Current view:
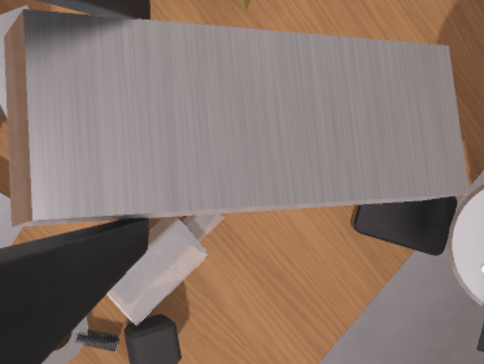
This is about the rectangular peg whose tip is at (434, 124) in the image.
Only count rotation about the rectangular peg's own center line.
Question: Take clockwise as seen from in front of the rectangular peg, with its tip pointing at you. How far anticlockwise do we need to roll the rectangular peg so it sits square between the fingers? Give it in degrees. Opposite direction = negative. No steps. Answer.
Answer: 11
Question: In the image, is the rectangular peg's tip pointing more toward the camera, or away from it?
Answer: Away
